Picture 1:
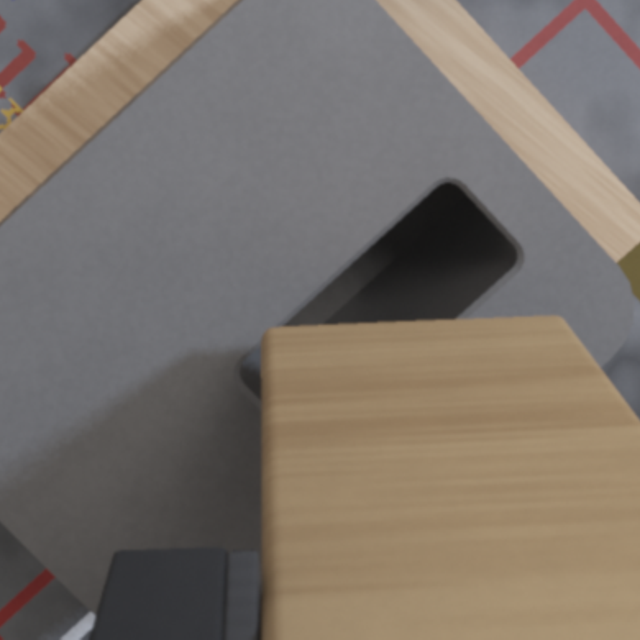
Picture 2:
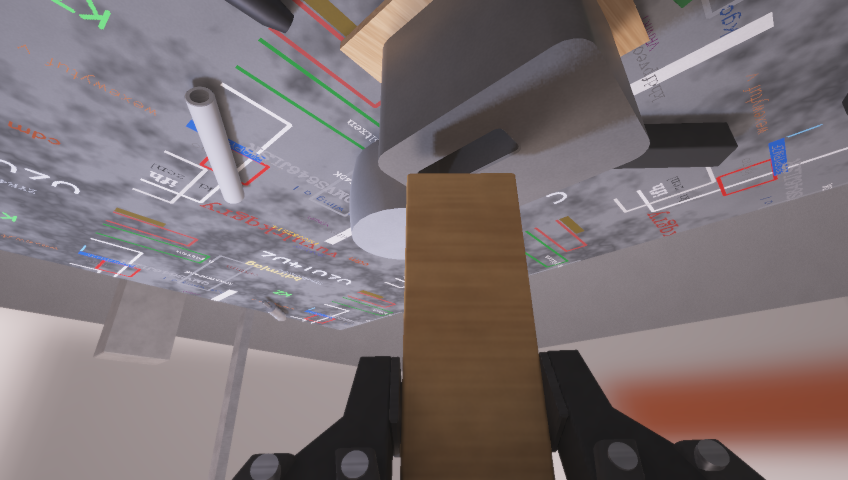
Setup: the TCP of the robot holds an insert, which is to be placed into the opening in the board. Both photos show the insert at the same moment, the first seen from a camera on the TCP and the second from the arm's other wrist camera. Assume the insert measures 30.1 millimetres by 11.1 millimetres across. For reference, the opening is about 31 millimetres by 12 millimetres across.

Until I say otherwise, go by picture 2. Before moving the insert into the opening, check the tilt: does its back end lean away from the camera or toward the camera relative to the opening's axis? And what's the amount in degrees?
Toward, 1°
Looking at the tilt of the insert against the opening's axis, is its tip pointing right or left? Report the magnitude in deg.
Right, 1°
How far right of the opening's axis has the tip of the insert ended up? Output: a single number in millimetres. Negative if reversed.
-2.5
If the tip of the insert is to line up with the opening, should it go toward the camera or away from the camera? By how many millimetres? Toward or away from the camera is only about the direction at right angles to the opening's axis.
Away, 3.7 mm
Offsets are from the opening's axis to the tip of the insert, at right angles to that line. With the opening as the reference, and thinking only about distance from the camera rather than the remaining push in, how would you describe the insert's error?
Closer to the camera than the target
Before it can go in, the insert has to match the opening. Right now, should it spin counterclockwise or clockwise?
counterclockwise
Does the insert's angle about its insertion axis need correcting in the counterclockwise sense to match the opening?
Yes.
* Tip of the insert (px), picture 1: [415, 375]
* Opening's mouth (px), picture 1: [378, 316]
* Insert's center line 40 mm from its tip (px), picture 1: [474, 548]
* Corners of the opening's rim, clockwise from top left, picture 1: [232, 373], [449, 176], [525, 258], [308, 452]
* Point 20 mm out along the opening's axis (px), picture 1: [391, 371]
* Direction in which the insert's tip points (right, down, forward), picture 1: [-0.04, -0.15, 0.99]
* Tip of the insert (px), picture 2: [459, 185]
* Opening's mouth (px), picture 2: [466, 162]
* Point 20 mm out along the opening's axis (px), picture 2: [471, 218]
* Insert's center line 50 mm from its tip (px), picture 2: [468, 363]
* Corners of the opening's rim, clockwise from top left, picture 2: [415, 174], [499, 128], [521, 149], [439, 190]
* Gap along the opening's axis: 10.7 mm
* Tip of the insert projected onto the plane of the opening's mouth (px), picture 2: [457, 155]
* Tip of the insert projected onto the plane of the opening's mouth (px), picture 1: [406, 345]
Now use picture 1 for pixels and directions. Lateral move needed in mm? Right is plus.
-2.1 mm
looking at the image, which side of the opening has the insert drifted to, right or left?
right
